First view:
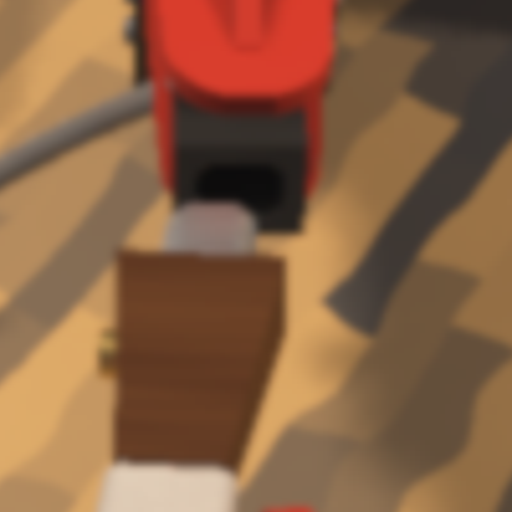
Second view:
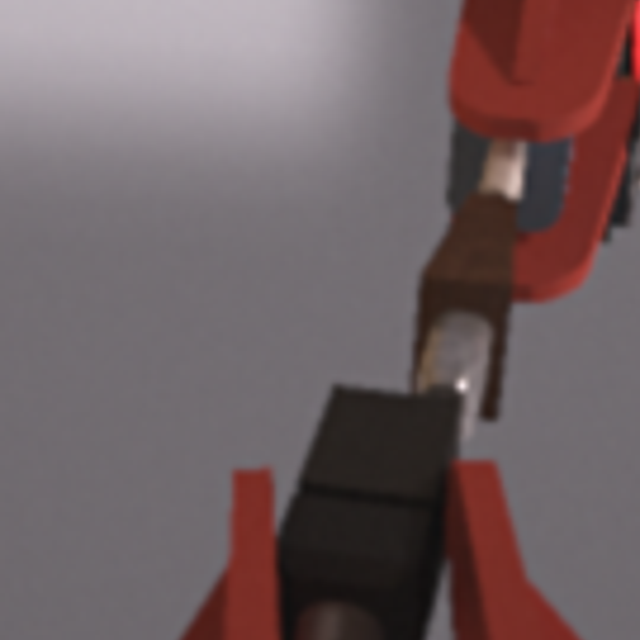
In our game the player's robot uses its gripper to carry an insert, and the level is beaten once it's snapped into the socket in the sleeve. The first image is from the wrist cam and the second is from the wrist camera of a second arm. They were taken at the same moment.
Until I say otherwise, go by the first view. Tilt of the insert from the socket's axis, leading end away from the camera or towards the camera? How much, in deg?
Towards, 1°

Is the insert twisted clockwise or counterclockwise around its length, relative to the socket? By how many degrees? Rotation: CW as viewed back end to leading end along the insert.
Counterclockwise, 2°

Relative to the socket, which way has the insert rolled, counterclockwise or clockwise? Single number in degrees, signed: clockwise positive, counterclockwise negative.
-2

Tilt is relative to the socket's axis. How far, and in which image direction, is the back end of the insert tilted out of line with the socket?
6° to the left

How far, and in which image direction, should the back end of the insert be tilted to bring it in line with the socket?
6° to the right

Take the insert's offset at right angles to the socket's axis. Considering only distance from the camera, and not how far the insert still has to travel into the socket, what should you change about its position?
Move it farther from the camera

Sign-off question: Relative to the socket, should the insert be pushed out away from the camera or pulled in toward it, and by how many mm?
Out away from the camera, 2.9 mm

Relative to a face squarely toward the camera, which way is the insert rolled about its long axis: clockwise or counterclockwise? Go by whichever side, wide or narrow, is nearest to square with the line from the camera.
Counterclockwise
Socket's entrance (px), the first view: (239, 190)
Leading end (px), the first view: (213, 222)
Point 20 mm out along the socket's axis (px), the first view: (245, 289)
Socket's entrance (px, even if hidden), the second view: (396, 455)
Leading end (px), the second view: (442, 415)
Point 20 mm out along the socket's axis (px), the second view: (432, 334)
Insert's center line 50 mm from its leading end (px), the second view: (496, 205)
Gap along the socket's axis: 11.0 mm
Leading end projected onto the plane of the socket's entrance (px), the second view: (423, 484)
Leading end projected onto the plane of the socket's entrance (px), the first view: (211, 170)
